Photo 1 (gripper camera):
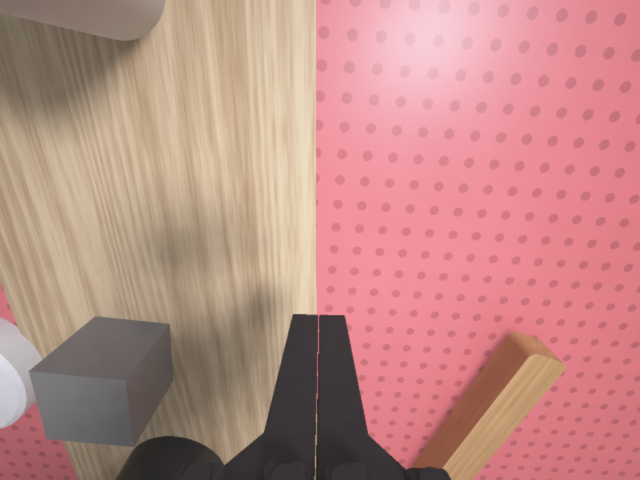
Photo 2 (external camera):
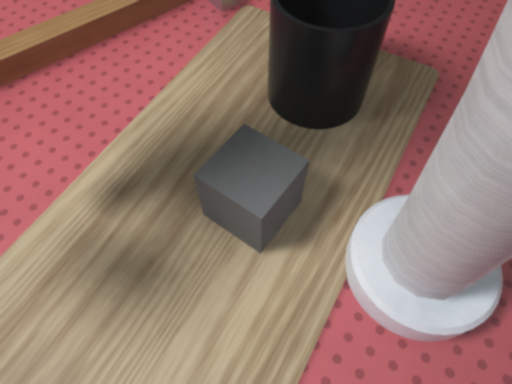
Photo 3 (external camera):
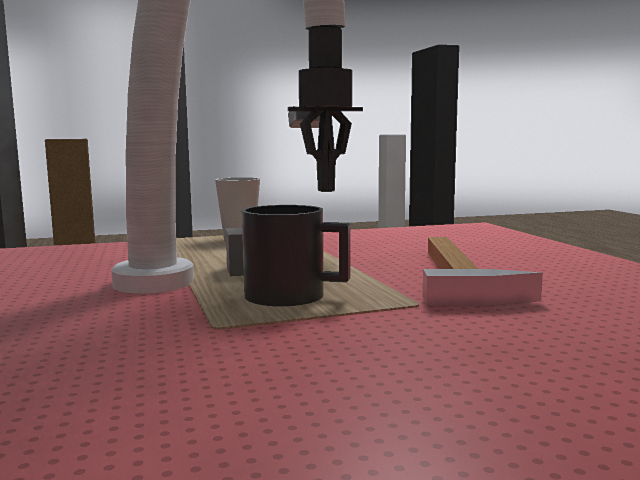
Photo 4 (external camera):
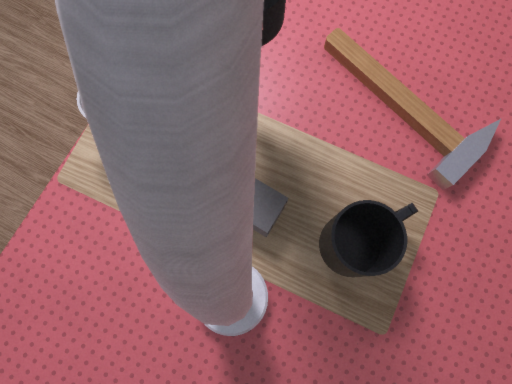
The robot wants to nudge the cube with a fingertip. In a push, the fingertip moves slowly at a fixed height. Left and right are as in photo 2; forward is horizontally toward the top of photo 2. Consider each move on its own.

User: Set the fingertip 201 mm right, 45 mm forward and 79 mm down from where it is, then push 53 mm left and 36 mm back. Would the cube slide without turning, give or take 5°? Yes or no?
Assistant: No

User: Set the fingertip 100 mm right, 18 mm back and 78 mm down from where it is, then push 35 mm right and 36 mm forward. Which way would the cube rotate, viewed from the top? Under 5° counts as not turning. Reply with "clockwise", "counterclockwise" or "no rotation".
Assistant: clockwise

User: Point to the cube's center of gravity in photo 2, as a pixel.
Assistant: (252, 189)

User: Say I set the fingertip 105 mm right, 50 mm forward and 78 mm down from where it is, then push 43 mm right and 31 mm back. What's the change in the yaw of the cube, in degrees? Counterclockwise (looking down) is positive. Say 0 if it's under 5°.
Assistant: -11

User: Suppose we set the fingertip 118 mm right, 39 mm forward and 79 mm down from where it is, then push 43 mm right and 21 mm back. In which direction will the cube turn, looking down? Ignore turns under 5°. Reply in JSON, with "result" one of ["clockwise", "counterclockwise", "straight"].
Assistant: {"result": "clockwise"}

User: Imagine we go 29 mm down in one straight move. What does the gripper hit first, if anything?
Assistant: Nothing

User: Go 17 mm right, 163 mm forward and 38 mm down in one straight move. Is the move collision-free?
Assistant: Yes
